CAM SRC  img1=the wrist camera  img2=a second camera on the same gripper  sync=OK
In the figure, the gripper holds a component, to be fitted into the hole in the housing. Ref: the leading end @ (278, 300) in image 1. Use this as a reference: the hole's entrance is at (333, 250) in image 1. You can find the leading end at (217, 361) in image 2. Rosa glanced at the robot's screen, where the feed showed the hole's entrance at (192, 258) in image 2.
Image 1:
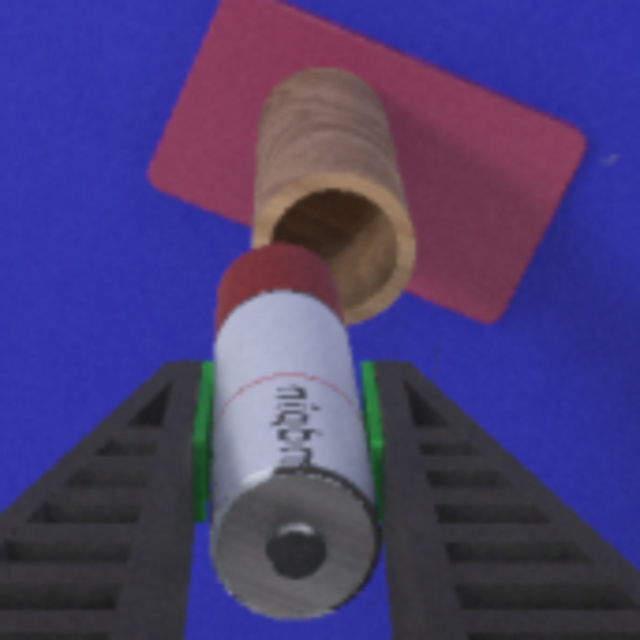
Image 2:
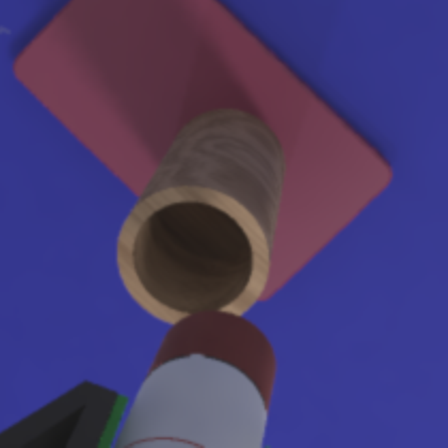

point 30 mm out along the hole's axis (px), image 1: (343, 352)
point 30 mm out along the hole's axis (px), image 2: (161, 342)
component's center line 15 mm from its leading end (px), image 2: (200, 416)
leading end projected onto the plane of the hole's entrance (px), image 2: (233, 295)
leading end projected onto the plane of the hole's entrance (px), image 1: (278, 227)
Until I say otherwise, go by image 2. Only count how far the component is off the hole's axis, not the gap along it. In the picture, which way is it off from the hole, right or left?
right
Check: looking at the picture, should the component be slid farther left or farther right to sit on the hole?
Farther left
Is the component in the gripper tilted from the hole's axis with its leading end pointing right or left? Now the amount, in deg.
2° right
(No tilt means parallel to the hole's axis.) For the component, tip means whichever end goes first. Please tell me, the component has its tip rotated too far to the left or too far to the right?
Too far to the right.
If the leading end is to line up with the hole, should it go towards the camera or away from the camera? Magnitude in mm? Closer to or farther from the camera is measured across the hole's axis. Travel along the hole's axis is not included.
3.6 mm towards
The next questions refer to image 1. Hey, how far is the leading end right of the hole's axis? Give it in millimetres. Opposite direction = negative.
-7.1
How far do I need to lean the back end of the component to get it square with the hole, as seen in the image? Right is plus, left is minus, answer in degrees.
-2°
